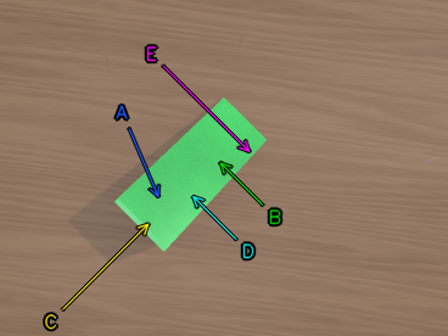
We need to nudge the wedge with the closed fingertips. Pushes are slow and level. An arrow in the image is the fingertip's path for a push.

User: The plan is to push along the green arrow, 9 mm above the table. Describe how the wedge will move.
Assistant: It slides, and turns counterclockwise by about 20° (seen from above).
